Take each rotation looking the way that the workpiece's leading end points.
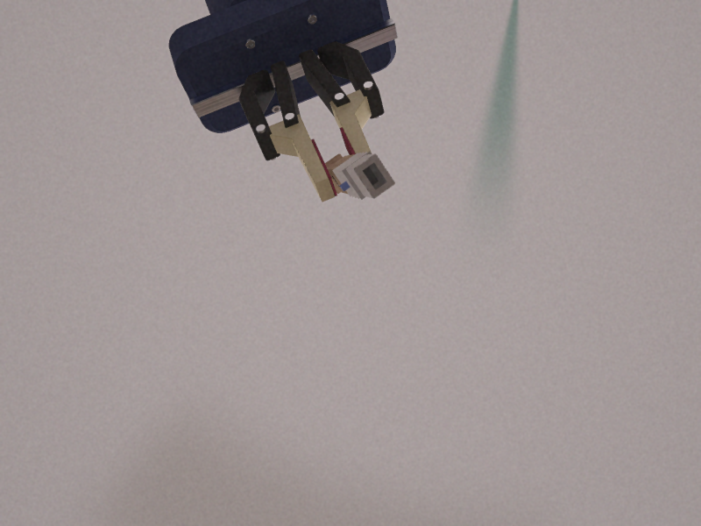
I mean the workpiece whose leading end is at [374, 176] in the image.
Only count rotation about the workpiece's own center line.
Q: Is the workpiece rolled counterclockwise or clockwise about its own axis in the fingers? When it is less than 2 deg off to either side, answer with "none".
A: Clockwise
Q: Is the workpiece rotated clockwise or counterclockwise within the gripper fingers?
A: Clockwise
